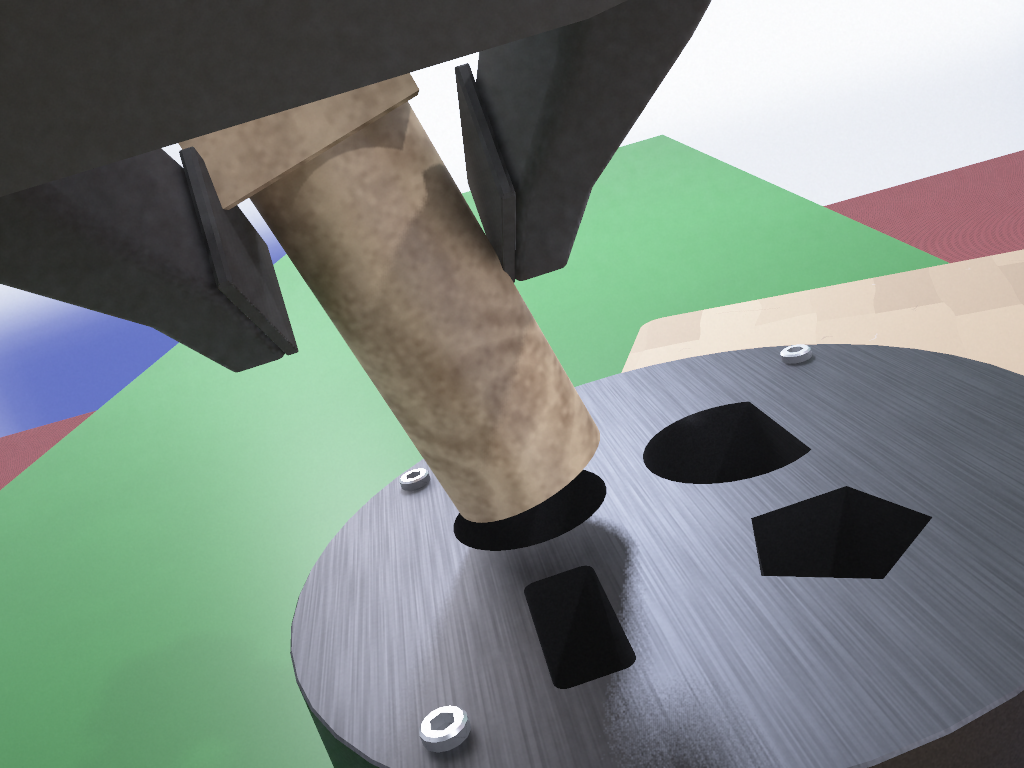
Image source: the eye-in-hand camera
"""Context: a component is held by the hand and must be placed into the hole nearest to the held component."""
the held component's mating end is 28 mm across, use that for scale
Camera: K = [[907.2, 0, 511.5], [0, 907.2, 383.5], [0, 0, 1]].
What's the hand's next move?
Tilt the component's top 14° right, pivoting on its lower end. Shift the component 2 mm left and 5 mm to the far side. Then push it straight in.
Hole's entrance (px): (529, 506)
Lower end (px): (528, 468)
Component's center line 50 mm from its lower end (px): (371, 218)
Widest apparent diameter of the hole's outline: 159 px
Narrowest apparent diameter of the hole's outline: 71 px
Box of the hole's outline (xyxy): [453, 468, 605, 550]
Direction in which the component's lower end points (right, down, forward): [0.49, 0.81, 0.32]
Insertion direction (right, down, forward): [0.28, 0.91, 0.32]
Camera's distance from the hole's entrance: 16.6 cm
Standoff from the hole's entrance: 9 mm
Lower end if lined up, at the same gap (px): (514, 461)
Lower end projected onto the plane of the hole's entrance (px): (542, 515)
